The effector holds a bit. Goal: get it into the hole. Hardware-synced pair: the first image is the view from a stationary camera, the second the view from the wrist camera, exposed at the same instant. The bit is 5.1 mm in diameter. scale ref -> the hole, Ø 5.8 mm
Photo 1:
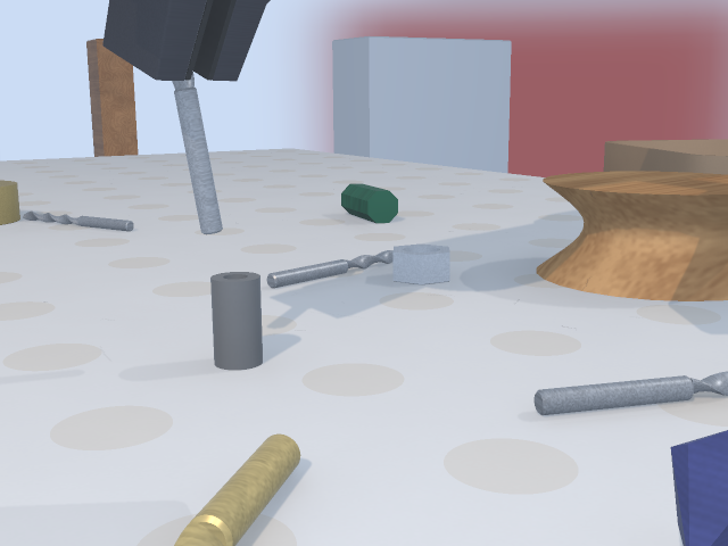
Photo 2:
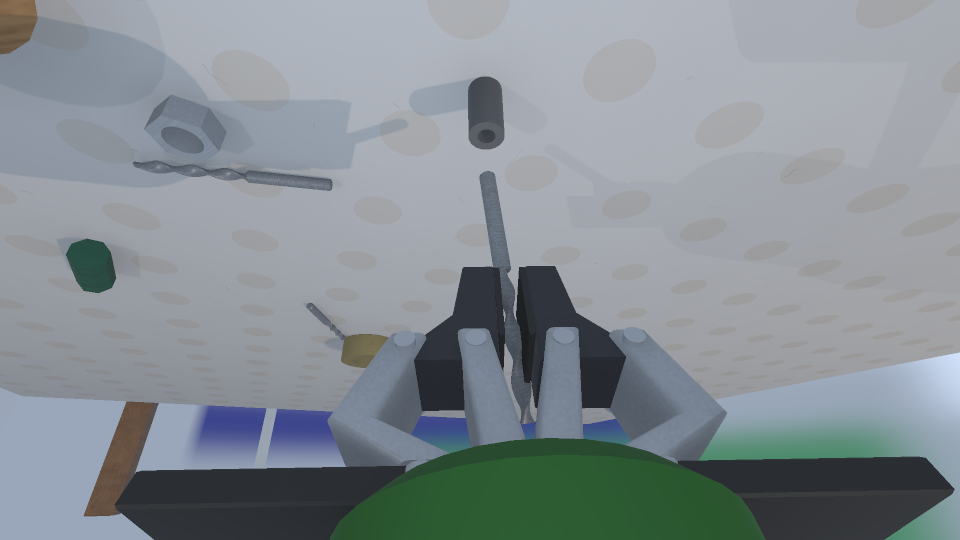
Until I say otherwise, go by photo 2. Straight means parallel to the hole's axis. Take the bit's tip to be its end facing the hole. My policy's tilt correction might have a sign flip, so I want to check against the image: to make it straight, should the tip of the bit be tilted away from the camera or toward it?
The tip should be tilted away from the camera.
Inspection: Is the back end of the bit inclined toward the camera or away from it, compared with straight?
The back end is inclined 5° away from the camera.
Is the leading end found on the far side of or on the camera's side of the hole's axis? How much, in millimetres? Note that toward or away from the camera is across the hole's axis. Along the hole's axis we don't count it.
Far side, 6.7 mm
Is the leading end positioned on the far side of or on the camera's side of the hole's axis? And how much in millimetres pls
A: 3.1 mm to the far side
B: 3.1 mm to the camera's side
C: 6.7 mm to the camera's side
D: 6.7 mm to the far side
D
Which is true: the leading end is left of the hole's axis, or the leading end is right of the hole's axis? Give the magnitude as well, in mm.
Left, 0.2 mm
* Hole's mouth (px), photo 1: x=235, y=276
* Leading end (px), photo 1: x=212, y=232
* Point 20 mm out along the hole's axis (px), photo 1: x=232, y=191
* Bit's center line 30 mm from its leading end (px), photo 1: x=188, y=104
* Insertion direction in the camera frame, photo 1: [0.01, 0.98, 0.20]
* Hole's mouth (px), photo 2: x=486, y=136
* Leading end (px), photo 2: x=486, y=175
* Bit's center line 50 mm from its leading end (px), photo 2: x=511, y=325
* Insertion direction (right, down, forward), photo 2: [-0.02, -0.88, 0.47]
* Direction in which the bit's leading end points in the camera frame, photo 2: [-0.13, -0.92, 0.38]
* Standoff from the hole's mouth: 10.0 mm
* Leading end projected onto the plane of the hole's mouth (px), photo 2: x=486, y=151
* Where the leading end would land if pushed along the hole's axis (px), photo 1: x=214, y=273
